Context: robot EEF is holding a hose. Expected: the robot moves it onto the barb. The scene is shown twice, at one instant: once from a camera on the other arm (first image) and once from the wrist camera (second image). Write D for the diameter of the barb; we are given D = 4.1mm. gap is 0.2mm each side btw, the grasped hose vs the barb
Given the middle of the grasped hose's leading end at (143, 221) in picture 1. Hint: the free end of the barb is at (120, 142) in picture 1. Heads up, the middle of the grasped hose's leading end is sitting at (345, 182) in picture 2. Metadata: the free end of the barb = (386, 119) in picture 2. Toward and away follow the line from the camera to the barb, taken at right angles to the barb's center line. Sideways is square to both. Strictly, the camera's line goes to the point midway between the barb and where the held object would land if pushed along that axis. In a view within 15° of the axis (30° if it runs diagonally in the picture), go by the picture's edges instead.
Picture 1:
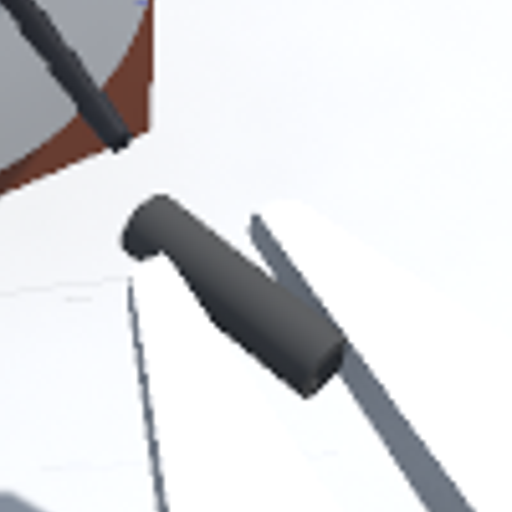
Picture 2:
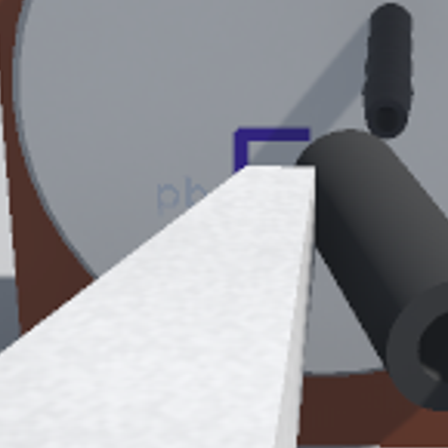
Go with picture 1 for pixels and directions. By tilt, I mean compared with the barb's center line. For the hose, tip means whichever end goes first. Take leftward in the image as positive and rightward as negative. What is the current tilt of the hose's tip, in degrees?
14°
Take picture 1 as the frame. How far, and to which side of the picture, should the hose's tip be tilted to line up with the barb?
14° to the right
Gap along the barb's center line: 10.0 mm
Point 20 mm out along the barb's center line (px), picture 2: (382, 213)
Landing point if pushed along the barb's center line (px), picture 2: (350, 137)
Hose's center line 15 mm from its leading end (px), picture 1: (242, 301)
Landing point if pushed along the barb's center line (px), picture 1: (100, 160)
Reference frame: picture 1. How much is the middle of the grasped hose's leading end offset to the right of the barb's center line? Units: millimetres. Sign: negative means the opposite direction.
-3.1
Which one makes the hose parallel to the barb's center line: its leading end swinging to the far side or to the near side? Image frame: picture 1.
Far side
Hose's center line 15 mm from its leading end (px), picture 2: (400, 263)
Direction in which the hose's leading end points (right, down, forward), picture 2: [-0.27, -0.35, 0.90]
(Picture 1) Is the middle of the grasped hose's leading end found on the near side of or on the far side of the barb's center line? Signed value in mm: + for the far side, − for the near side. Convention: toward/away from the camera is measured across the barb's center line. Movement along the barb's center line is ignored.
0.4
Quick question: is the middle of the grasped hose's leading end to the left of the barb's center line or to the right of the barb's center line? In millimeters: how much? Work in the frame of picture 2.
2.6 mm left
